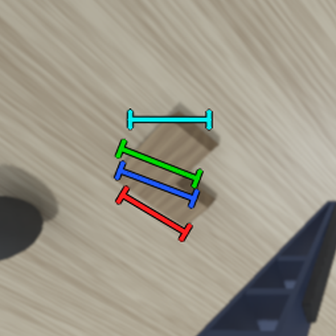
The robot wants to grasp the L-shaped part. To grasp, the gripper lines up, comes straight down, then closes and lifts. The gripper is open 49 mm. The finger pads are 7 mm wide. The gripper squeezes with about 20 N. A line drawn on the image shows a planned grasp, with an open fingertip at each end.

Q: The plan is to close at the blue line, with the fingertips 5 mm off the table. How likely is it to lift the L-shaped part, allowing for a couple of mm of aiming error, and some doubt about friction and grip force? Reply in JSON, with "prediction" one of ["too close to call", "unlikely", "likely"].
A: {"prediction": "unlikely"}
